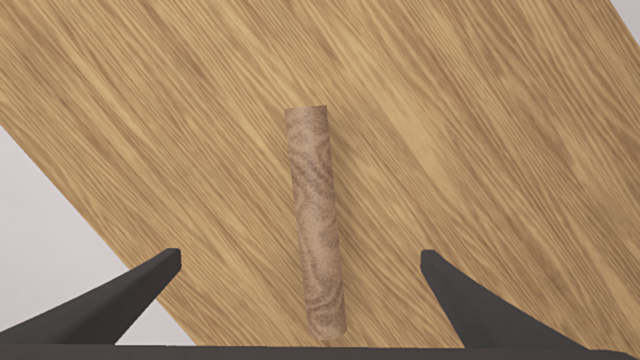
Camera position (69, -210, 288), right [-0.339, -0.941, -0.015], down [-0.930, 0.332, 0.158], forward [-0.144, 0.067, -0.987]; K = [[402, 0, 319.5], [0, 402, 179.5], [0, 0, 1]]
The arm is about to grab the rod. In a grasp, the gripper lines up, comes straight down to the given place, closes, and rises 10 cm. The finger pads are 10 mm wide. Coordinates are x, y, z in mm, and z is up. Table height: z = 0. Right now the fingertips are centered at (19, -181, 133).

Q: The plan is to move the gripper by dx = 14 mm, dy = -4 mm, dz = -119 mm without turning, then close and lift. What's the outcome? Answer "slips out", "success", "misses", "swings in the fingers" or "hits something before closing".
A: success

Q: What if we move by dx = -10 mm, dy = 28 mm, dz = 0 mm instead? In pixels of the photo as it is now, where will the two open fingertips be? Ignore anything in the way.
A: (127, 303) and (361, 305)

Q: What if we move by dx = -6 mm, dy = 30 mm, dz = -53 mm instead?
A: (169, 251) and (347, 252)

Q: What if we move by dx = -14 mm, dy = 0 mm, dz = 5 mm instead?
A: (190, 295) and (434, 297)

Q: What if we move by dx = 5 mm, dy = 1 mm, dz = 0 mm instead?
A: (175, 248) and (415, 249)

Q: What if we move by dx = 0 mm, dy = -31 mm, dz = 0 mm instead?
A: (253, 233) and (496, 235)

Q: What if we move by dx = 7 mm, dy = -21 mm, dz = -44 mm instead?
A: (244, 203) and (435, 203)

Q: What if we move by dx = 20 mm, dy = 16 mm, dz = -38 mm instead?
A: (163, 206) and (358, 206)

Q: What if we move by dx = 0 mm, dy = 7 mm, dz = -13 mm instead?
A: (177, 254) and (397, 255)
